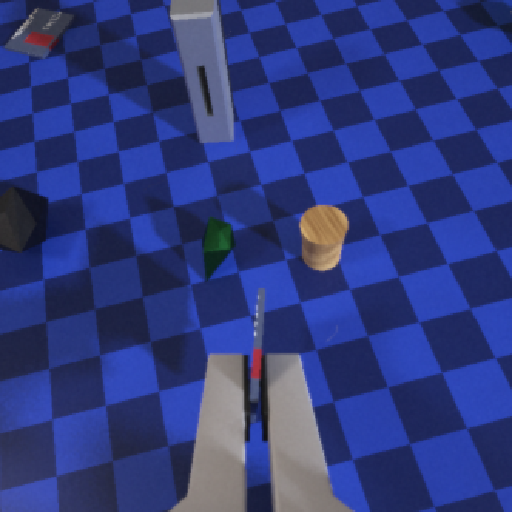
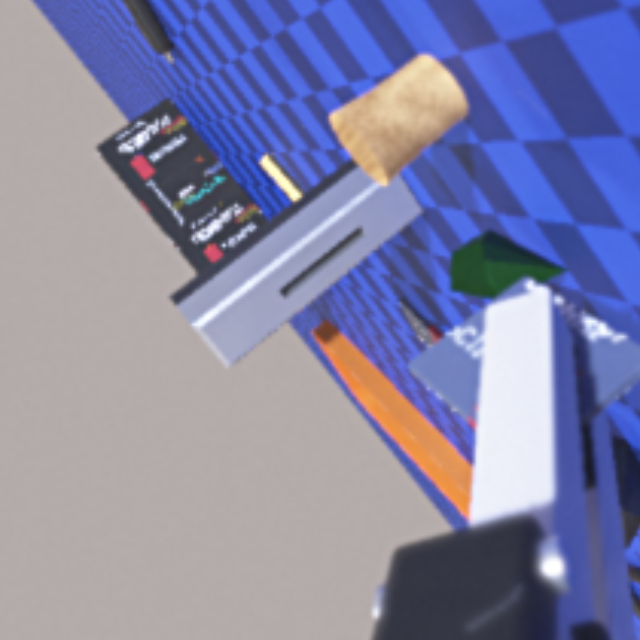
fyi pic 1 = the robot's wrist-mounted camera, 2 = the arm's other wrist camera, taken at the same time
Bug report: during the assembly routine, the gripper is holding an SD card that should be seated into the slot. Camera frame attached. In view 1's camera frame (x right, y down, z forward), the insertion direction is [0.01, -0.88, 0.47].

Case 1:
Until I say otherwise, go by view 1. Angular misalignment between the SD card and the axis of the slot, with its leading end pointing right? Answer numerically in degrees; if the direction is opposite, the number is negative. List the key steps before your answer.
Leading end at (260, 305)
30 mm back along its center line: (253, 405)
If it were straight, that would be at (261, 406)
The difference has a component of 8.4 px left
At about 3.67 px/mm, that's 8.4 / 3.67 = 2.3 mm
Its tail end leans asin(2.3 / 30) = 4° that way, so its leading end points right
Answer: +4
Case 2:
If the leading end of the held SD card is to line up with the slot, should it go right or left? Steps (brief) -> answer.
Leading end at (260, 305), slot at (205, 92)
Gap along the axis ≈ 89.8 mm
Pushed straight in, it lands at (257, 90)
Its miss has a component of 51.9 px right
Scale that way ≈ 2.62 px/mm
Offset = 51.9 / 2.62 = 19.8 mm
Answer: Left
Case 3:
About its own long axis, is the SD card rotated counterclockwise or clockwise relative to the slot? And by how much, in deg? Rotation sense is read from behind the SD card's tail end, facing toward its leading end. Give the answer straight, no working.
Clockwise, 6 degrees
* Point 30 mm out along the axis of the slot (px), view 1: (202, 153)
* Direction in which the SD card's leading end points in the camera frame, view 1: [0.08, -0.88, 0.46]
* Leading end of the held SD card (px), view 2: (469, 323)
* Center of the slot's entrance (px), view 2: (323, 261)
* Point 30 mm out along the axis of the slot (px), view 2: (374, 300)
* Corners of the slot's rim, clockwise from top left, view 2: (278, 290), (360, 225), (366, 234), (285, 299)
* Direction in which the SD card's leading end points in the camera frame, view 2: [-0.56, -0.27, 0.78]
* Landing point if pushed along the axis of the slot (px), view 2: (281, 197)
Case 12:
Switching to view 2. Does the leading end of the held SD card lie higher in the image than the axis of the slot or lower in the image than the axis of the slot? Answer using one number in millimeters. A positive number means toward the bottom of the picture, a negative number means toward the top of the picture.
-17.5
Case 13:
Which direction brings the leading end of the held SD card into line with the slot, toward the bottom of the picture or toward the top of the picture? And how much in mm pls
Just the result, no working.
Down, 17.5 mm
